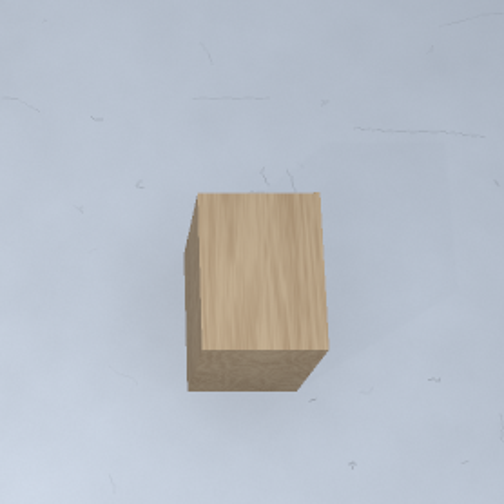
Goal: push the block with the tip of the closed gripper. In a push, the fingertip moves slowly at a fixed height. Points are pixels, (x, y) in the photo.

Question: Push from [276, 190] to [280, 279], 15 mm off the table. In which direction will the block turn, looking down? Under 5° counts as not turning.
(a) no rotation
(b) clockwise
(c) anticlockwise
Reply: b
